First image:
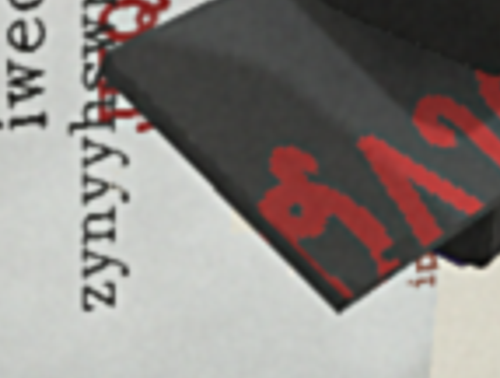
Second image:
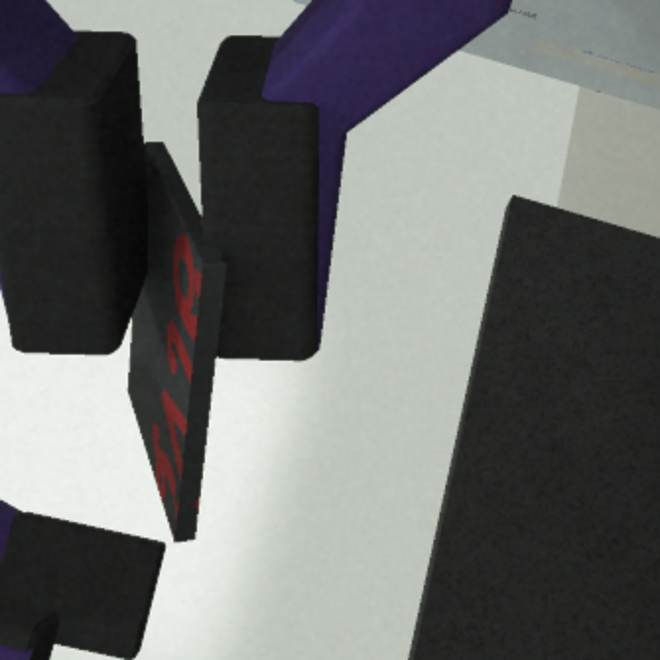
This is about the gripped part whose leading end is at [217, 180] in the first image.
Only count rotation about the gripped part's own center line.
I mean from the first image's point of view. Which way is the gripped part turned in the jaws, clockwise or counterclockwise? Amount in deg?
Clockwise, 22.1°
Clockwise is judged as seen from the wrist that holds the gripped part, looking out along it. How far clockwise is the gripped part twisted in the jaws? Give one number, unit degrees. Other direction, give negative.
-22.1
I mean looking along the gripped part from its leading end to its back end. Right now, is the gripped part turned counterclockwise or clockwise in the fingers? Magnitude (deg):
Clockwise, 22.1°
